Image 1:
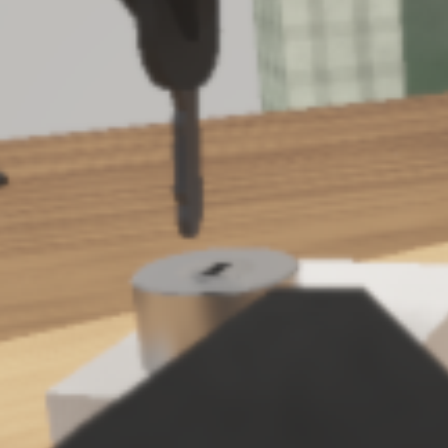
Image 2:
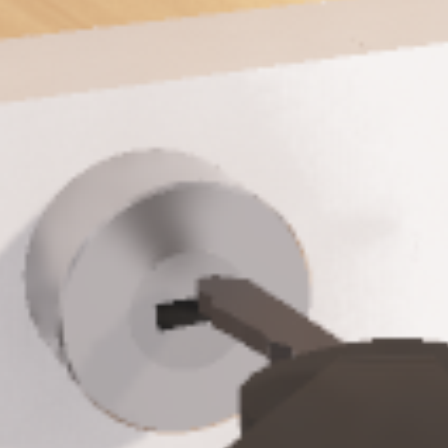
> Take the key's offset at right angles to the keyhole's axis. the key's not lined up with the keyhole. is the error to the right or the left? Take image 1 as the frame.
to the left

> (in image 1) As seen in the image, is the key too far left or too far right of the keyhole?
Too far left

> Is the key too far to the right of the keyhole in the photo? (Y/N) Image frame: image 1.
N

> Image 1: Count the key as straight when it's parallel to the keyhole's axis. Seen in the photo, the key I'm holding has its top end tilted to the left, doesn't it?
No

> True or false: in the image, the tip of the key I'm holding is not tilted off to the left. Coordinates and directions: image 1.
False

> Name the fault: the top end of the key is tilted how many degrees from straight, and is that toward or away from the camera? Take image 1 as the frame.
5 degrees away from the camera

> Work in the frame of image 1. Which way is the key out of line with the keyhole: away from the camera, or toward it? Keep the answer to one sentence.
It is out of line away from the camera.
